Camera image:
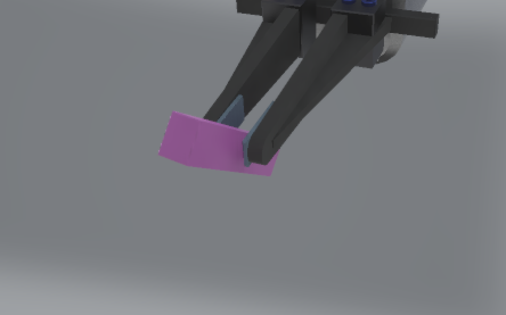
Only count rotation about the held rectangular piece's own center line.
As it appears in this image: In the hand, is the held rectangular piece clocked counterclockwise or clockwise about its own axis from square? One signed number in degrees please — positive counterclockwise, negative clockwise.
-8
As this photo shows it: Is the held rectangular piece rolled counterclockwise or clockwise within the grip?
Clockwise
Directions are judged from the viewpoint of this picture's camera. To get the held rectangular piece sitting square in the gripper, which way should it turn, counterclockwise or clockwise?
Counterclockwise
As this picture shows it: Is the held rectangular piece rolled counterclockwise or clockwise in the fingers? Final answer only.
Clockwise
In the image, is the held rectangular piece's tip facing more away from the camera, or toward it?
Toward
